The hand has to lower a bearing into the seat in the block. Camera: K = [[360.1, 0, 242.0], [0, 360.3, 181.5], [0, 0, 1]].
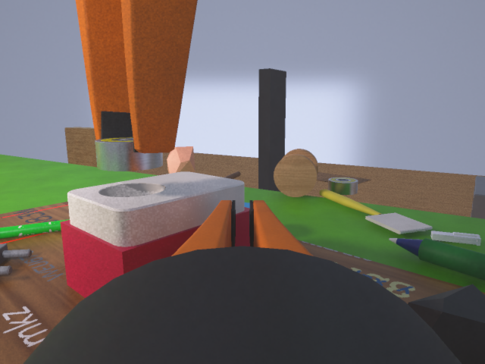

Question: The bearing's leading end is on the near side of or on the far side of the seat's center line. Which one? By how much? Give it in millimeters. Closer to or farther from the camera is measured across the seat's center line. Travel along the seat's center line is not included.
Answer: Can't tell exactly from this view: somewhere between 5 mm to the near side and 6 mm to the far side. A closer look or another angle would help.
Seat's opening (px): (133, 189)
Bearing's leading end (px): (131, 165)
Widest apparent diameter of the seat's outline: 66 px
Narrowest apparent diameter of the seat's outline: 13 px
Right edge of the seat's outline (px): (165, 187)
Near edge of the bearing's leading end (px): (131, 170)
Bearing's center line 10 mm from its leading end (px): (129, 146)
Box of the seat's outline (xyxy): [99, 183, 165, 196]
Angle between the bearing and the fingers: 4°
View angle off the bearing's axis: 82°
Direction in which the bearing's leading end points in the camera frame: [0.00, 0.98, 0.20]
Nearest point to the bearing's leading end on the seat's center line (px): (131, 165)
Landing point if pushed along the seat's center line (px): (132, 189)
